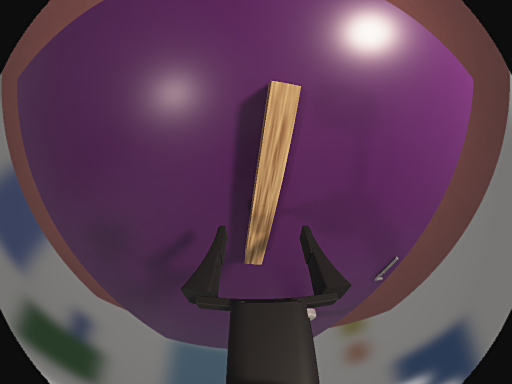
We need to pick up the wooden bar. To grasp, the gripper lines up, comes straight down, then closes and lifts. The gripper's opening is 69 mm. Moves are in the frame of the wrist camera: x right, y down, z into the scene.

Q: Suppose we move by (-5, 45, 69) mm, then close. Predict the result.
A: It's held firmly, and lifts cleanly.

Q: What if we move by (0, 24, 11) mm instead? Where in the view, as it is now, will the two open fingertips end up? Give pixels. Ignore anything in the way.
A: (229, 252) and (297, 251)

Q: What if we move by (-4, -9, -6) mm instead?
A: (220, 223) and (298, 223)
